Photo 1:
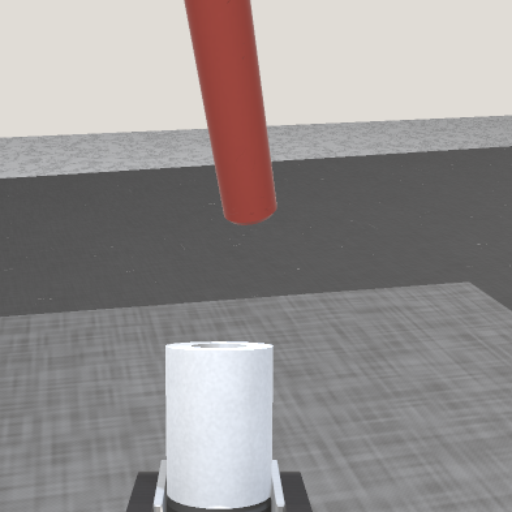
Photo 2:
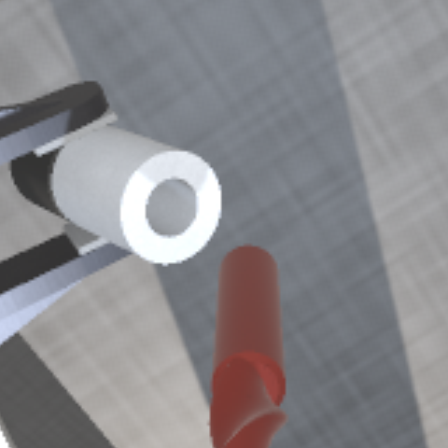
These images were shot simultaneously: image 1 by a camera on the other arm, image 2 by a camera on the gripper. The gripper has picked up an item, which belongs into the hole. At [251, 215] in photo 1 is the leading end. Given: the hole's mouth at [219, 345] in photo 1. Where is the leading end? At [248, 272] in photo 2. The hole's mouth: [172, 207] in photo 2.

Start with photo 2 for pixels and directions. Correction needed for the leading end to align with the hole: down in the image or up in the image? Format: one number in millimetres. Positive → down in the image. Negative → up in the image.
-4.7

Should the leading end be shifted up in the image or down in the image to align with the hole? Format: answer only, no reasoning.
Up

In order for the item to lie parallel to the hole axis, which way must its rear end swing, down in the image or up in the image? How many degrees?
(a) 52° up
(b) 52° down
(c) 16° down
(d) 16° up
d

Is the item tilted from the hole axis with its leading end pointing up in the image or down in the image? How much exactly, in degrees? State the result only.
16° up

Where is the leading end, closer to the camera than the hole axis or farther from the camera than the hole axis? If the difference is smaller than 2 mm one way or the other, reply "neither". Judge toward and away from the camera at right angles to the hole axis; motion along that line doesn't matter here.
Farther

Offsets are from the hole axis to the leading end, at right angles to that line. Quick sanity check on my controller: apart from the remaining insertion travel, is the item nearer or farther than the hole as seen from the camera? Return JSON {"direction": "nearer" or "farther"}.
{"direction": "farther"}

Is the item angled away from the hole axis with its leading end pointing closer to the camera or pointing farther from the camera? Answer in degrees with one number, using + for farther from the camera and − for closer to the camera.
29

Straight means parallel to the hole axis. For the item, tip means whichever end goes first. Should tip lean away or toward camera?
toward

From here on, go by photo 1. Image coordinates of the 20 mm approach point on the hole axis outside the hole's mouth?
[219, 236]

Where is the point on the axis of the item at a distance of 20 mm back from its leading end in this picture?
[232, 99]

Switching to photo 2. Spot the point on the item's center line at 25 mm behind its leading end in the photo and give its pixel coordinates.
[248, 325]

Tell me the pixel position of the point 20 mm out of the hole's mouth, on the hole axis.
[232, 233]

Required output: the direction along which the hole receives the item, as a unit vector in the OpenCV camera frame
[-0.53, -0.27, 0.80]

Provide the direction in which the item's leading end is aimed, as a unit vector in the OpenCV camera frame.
[0.00, -0.34, 0.94]

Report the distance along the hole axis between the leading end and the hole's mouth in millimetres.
23.6 mm

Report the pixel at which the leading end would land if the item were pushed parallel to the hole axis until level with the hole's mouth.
[176, 239]

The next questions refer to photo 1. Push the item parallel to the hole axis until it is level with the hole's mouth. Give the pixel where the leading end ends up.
[250, 346]

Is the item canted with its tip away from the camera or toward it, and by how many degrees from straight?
Tip away from the camera, 31°
